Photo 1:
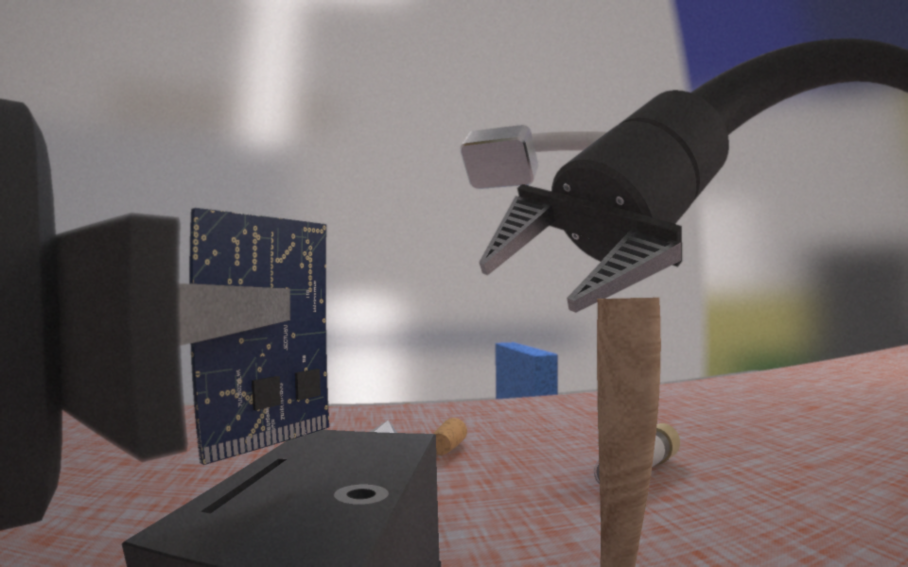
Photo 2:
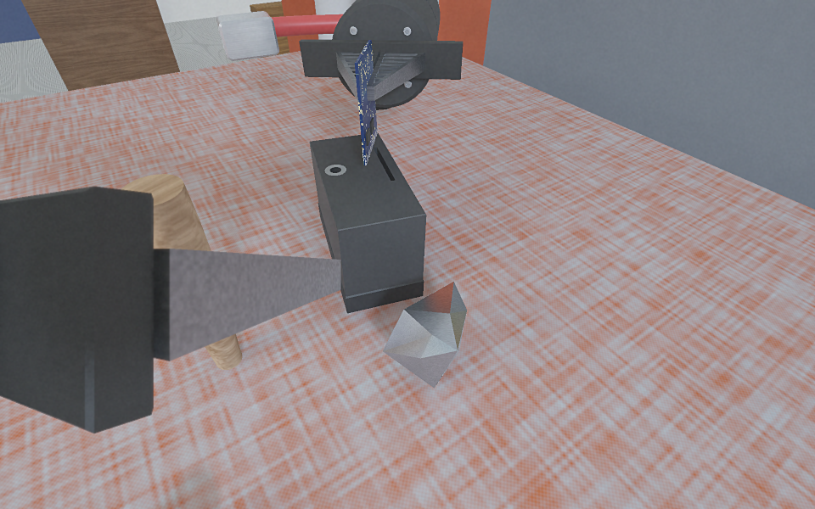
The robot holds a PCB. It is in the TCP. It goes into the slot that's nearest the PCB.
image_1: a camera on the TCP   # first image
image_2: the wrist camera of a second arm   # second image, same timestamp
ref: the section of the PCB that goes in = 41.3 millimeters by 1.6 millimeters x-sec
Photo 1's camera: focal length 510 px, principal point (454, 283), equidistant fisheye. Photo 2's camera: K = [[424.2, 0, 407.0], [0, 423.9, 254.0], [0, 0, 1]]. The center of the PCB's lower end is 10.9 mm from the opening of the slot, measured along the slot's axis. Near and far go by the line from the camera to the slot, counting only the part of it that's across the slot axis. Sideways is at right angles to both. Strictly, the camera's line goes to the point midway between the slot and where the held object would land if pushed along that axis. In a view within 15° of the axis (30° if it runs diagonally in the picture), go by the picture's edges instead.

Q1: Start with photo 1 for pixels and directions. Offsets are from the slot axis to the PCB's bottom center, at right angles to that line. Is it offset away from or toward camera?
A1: Toward
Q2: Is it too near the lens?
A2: Yes
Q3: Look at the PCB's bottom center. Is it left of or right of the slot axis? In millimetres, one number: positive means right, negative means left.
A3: 6
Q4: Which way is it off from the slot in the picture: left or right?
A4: Right
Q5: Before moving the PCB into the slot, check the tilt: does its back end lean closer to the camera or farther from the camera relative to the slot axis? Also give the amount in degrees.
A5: 2.0° closer
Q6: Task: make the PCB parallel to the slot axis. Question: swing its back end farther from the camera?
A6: yes
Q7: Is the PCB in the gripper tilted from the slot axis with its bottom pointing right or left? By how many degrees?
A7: 0.3° left
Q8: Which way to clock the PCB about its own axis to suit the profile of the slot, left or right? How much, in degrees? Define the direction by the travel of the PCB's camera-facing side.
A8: 23.3° right
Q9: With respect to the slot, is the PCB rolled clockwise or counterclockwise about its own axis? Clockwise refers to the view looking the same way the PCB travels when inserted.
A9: clockwise
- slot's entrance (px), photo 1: (248, 482)
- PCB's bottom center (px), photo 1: (270, 444)
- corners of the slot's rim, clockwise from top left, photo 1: (199, 511), (278, 458), (287, 459), (210, 513)
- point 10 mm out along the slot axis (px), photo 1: (245, 445)
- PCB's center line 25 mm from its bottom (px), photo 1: (265, 343)
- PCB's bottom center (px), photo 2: (371, 148)
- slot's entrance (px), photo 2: (383, 162)
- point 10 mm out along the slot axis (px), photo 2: (383, 148)
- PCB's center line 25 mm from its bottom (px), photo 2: (367, 107)
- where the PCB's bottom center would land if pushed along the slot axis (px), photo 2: (371, 164)
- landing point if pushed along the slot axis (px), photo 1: (274, 485)
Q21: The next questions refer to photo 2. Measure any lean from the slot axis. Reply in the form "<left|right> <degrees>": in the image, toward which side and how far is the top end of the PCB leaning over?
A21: left 1.5
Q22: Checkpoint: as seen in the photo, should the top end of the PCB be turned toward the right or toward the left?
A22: right
